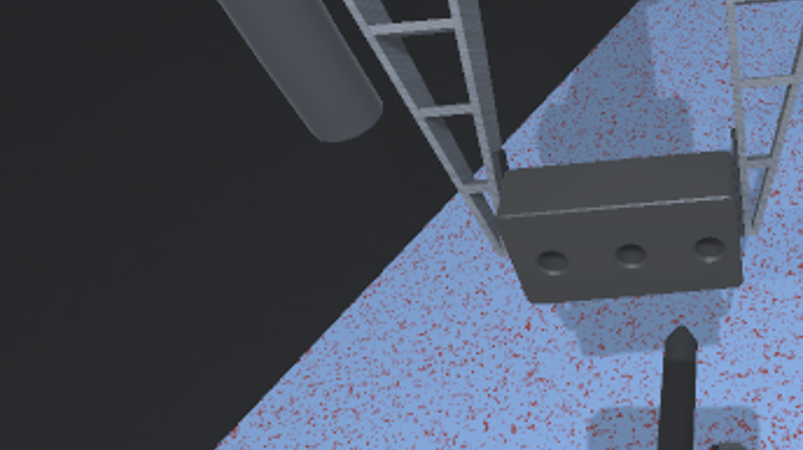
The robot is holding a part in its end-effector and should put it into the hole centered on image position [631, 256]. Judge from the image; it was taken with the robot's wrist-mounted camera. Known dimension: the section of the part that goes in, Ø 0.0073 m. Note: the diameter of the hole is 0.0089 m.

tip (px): (681, 328)
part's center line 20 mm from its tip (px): (677, 400)
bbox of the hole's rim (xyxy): [616, 245, 645, 266]
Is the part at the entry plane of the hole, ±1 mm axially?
no
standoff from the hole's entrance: 0.057 m
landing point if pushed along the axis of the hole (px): (679, 166)
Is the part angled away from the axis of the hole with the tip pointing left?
no
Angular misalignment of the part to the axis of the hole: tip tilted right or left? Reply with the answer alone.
right
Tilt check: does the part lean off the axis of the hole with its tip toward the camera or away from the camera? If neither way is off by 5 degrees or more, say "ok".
ok
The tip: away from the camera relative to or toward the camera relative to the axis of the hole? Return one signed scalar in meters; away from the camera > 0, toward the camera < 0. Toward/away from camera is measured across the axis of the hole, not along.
-0.035
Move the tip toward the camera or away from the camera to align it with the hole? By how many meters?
0.035 m away
